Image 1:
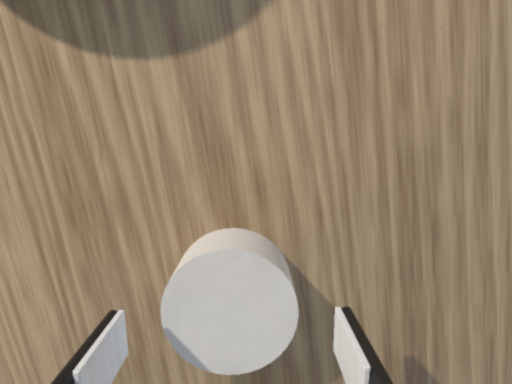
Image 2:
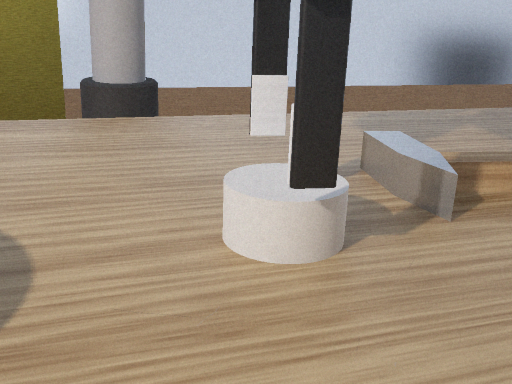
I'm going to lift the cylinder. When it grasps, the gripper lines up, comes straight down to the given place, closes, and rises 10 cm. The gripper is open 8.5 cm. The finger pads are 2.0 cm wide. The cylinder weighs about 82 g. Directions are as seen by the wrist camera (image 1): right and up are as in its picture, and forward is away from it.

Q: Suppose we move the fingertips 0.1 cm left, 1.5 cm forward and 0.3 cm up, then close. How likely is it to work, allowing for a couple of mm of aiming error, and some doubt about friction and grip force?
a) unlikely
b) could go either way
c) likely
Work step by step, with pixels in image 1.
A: Open fingertips: [138, 311] and [323, 308]
Their height above the table: 2.7 cm
Way in: clear.
The fingers overlap it by 0.4 cm from their tips.
Width at the pads: 6.1 cm
Once gripped, the pads press on it head-on.
Weight: about 82 g
Center of mass: [231, 297], 0.1 cm horizontally from the middle of where it's gripped
The pads can hold that.
Answer: c
